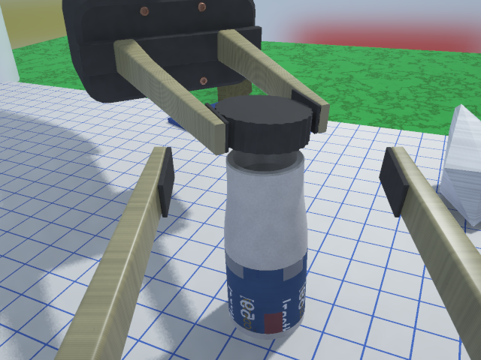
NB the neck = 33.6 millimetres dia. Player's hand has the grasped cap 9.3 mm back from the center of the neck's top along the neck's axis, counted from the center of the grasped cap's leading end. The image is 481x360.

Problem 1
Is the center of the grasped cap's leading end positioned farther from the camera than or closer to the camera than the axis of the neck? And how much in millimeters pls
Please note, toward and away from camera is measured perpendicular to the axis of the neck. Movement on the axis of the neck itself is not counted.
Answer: Farther, 0.2 mm

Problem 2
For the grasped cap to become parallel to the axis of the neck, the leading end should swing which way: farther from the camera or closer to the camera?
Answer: Farther

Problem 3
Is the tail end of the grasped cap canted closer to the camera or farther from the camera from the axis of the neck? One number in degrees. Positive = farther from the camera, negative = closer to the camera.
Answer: 2.4

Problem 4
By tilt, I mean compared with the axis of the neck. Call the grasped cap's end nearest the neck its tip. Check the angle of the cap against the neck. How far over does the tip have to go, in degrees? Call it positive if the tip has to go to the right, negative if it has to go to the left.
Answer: +4.2°

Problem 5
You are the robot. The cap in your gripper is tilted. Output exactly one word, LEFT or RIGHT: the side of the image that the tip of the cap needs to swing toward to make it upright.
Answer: RIGHT

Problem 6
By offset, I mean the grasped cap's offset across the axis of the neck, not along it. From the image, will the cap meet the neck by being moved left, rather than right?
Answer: No

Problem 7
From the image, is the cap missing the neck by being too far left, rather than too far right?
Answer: Yes

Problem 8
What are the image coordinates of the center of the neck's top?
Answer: [264, 156]

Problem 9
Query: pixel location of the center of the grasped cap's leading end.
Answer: [261, 136]

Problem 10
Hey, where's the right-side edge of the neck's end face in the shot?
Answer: [302, 156]

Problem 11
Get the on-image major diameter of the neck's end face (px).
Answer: 76 px

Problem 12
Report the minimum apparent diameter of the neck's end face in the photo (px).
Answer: 33 px

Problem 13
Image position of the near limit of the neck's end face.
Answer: [265, 174]

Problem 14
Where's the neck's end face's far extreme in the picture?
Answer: [264, 141]

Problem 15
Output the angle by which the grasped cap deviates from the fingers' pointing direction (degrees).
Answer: 84.9°

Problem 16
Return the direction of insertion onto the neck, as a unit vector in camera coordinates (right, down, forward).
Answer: [0.04, 0.88, 0.48]

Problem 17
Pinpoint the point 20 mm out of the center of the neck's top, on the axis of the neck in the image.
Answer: [264, 112]

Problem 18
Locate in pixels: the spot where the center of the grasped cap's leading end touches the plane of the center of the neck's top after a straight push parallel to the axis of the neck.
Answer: [262, 156]

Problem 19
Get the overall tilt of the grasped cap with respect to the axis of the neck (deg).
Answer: 4.8°
